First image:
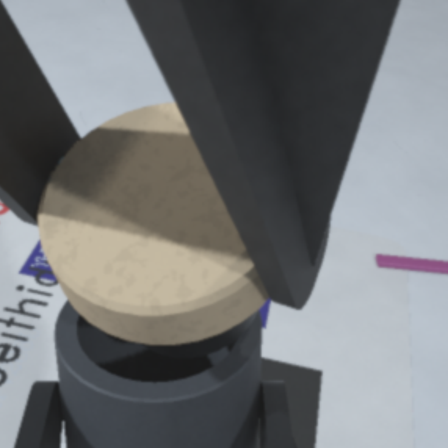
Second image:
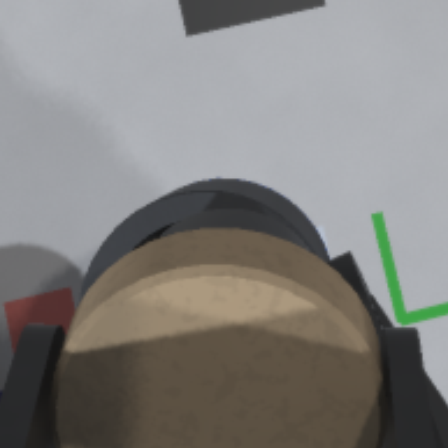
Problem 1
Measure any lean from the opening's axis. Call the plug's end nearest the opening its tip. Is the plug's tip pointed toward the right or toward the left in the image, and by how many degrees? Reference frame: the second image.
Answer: Toward the left, 2°
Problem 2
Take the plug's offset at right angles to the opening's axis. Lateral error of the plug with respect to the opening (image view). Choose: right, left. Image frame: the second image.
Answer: Right
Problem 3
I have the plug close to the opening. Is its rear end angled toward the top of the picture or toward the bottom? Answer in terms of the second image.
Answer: Bottom
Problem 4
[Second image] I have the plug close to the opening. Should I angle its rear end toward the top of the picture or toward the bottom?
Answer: Top
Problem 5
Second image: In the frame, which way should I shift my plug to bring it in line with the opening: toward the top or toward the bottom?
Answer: bottom
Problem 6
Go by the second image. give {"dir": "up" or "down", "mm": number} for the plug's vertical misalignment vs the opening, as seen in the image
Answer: {"dir": "up", "mm": 5.0}
